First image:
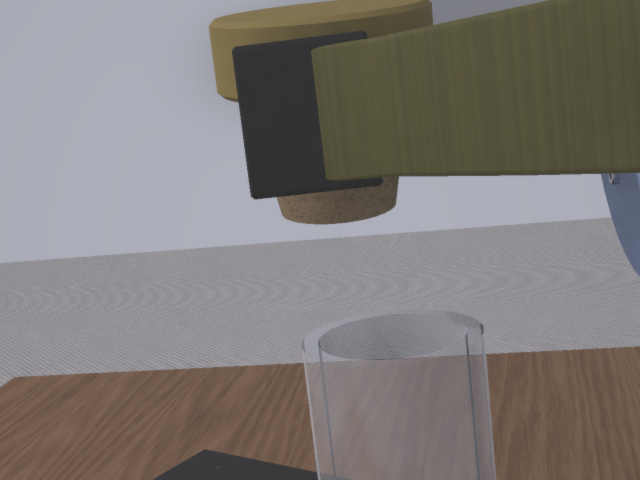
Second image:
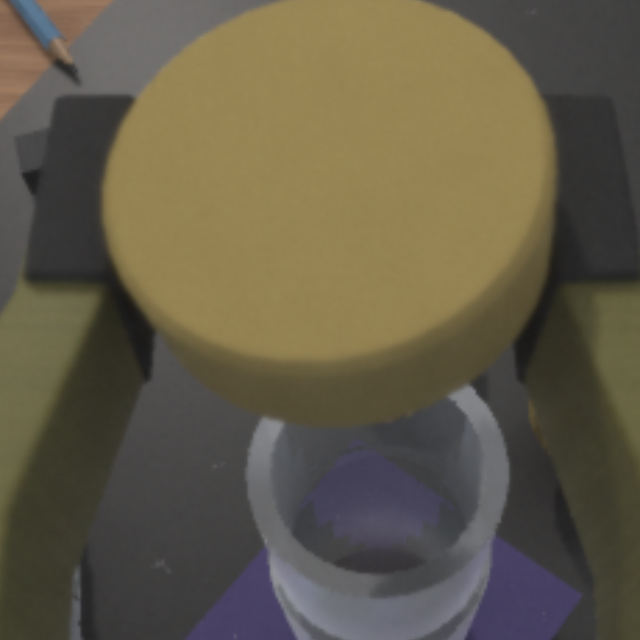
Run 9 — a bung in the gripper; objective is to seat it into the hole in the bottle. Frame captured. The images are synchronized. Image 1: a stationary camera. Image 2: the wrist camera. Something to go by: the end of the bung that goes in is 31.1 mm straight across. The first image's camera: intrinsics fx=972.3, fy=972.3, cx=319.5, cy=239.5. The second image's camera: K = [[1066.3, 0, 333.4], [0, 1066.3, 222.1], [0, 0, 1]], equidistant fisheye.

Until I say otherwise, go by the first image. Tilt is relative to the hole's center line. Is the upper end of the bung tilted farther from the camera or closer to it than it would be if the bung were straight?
closer

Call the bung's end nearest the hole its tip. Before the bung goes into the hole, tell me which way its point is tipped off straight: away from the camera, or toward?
Away

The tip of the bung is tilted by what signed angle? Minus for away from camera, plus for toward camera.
-5.9°

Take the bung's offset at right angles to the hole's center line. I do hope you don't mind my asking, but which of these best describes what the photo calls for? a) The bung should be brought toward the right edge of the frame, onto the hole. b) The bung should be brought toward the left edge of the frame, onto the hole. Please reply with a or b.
a

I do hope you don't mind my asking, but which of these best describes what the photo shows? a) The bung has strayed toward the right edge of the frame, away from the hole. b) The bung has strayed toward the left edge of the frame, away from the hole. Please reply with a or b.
b

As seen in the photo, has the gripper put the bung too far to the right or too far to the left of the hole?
It has put it too far to the left.
